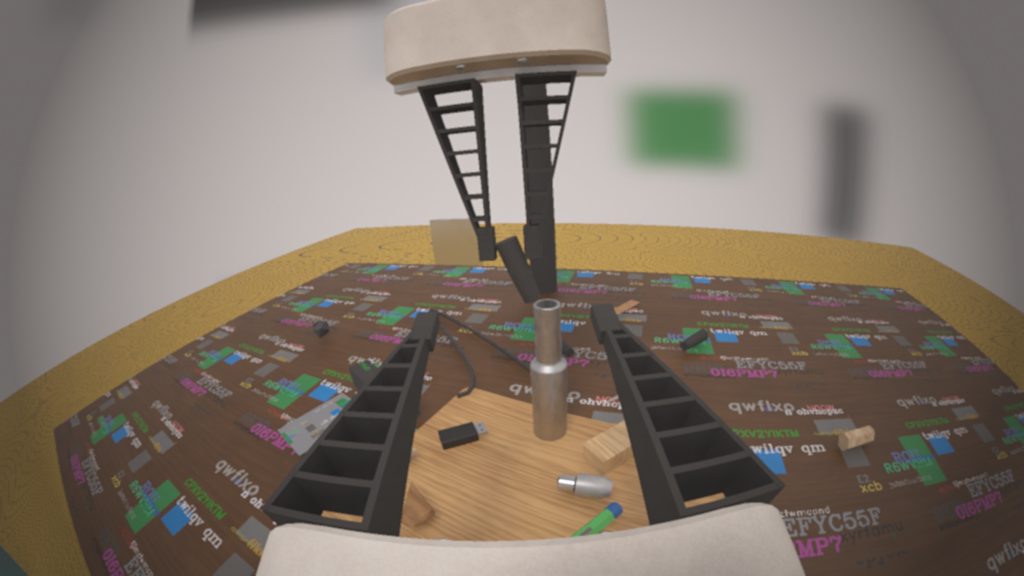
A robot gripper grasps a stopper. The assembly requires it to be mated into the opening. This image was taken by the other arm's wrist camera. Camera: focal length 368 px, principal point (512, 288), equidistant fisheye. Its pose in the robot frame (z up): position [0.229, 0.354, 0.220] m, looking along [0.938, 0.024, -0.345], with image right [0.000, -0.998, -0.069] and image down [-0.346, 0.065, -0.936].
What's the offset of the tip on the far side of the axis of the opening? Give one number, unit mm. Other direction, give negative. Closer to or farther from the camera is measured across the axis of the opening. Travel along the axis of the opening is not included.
-13
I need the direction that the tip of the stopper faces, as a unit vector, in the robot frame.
[-0.06, -0.34, -0.94]
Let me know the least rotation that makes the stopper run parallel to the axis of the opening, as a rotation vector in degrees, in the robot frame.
[20, -4, 0]
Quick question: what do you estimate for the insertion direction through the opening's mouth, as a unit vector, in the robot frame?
[0.00, 0.00, -1.00]
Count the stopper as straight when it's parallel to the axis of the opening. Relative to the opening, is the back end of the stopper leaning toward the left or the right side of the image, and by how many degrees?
Toward the left side, 20 degrees
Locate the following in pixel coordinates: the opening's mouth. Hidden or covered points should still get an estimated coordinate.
(546, 304)
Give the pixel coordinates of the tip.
(532, 299)
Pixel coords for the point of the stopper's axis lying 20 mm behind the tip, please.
(520, 272)
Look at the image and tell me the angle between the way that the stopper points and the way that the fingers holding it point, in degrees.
20
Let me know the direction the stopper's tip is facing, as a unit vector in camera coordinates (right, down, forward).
[0.41, 0.88, 0.26]
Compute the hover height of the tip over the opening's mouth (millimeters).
10
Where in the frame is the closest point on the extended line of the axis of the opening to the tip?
(546, 291)
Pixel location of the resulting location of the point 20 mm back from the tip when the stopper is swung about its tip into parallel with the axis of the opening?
(530, 270)
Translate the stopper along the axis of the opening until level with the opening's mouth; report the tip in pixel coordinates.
(533, 312)
